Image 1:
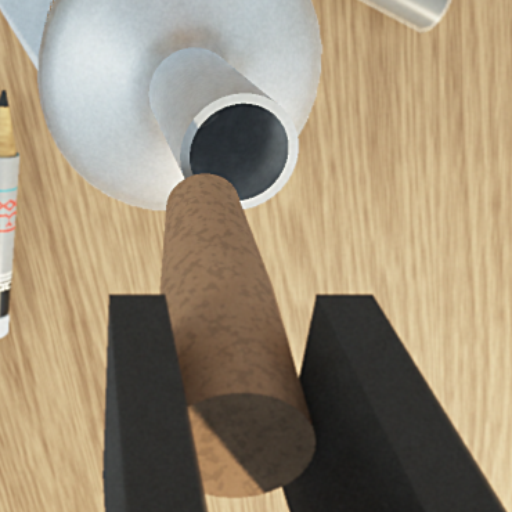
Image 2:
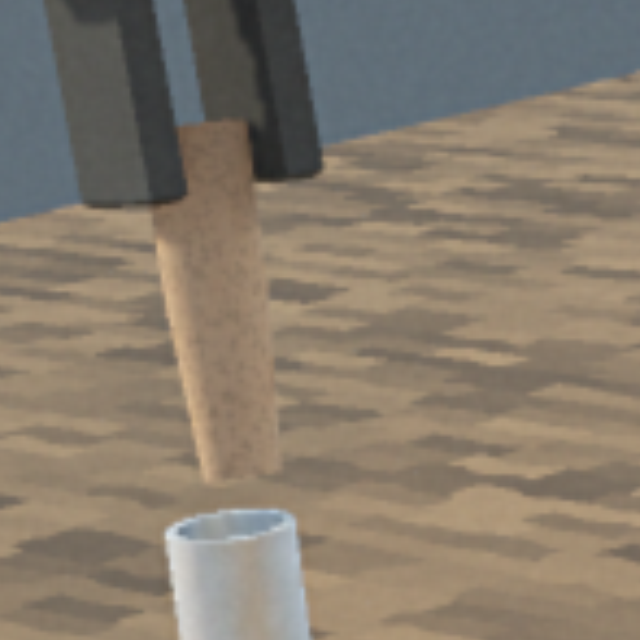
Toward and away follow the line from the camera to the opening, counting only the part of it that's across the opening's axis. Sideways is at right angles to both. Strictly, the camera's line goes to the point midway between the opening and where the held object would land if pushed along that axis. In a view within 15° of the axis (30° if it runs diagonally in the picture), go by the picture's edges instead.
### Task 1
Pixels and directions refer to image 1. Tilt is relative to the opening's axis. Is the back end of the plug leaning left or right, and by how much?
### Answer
Left, 9.4°
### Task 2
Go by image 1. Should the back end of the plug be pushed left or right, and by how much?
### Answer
Right, 9.4°
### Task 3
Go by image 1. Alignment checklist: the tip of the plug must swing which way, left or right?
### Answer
left
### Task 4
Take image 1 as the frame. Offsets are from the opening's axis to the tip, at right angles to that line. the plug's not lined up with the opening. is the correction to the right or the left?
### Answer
to the right
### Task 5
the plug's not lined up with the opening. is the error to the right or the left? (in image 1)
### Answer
to the left
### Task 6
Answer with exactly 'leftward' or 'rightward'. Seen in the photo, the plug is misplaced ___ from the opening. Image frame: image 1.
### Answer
leftward
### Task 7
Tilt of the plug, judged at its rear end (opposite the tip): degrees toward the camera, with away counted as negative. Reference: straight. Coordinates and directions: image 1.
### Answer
-6.8°
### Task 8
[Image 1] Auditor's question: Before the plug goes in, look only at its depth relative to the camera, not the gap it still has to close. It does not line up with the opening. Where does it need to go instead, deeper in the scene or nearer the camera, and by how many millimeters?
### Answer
Nearer the camera, 2.1 mm
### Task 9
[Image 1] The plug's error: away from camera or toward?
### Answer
Away from the camera.
